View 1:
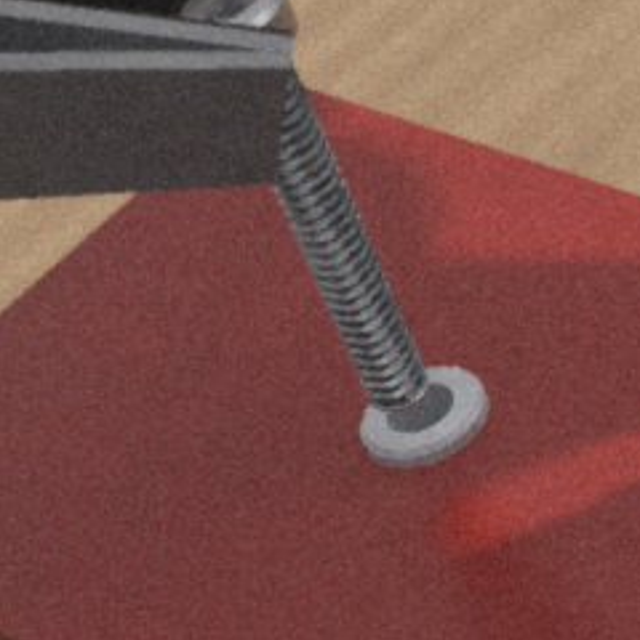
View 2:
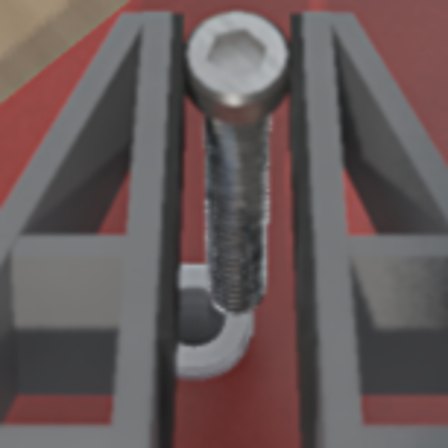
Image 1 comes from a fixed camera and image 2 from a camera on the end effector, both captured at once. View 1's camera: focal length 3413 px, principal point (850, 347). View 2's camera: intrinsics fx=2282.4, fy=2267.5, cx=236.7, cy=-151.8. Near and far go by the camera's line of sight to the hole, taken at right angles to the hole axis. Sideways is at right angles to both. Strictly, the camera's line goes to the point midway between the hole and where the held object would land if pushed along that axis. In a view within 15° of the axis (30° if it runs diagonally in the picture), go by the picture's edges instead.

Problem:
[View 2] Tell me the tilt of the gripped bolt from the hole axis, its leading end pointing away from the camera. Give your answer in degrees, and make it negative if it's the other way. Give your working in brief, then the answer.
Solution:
If it were straight, the gripped bolt would be seen about 24° from end-on
It's seen about 26° from end-on
Its tail end leans 26 - 24 = 2° away from the camera, so its leading end points towards the camera
Final answer: -2
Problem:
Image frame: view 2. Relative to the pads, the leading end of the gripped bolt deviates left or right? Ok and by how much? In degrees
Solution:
0°
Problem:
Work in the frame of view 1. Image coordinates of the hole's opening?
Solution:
(419, 407)
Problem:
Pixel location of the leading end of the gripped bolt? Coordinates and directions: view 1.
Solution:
(400, 391)
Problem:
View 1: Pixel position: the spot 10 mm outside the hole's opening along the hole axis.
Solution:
(361, 289)
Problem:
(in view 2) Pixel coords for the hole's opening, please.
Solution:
(193, 316)
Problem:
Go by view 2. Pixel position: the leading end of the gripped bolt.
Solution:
(236, 290)
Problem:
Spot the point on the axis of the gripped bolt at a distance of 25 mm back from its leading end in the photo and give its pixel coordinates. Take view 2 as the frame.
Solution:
(237, 95)
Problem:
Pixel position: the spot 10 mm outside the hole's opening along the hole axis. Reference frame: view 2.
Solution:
(191, 253)
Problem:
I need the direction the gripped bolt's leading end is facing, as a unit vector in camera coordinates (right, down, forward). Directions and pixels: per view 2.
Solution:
[0.00, 0.61, 0.79]
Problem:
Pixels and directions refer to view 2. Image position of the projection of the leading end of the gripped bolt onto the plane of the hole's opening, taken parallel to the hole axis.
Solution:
(236, 314)
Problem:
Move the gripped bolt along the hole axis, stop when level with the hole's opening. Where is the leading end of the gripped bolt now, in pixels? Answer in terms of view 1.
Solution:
(423, 437)
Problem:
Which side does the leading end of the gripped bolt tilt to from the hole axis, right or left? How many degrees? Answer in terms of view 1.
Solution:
Left, 2°
